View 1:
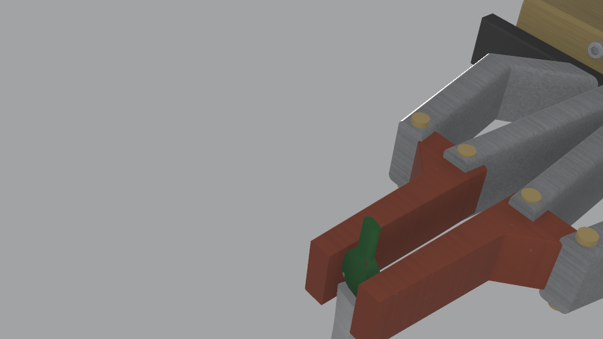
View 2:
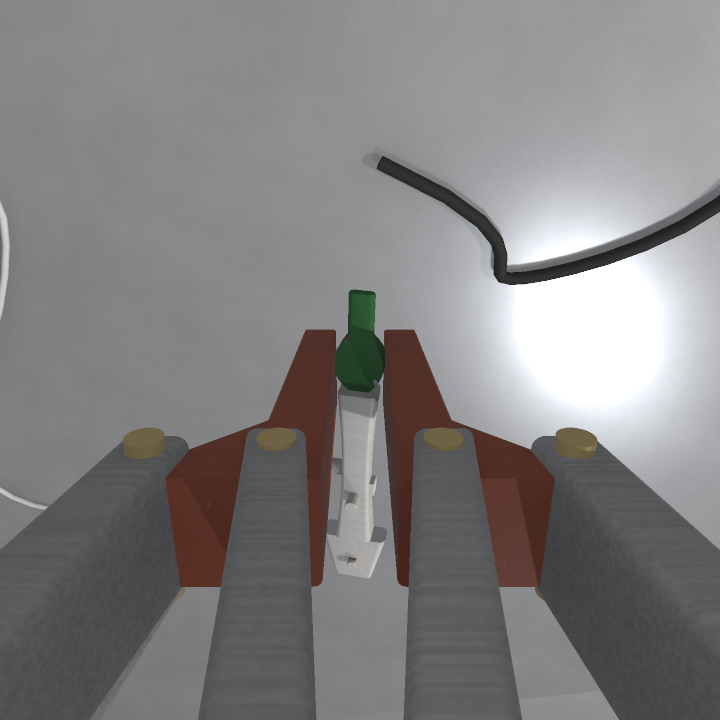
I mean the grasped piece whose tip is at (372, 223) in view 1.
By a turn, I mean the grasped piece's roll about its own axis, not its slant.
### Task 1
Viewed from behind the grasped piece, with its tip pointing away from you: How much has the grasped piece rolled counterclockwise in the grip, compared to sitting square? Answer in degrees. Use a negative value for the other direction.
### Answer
12
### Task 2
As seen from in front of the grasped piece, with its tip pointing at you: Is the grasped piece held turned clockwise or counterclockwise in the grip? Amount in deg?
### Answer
clockwise, 12 degrees
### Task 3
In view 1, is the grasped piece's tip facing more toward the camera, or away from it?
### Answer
toward
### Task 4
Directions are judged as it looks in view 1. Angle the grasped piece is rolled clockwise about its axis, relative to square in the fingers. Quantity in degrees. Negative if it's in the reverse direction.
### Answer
12
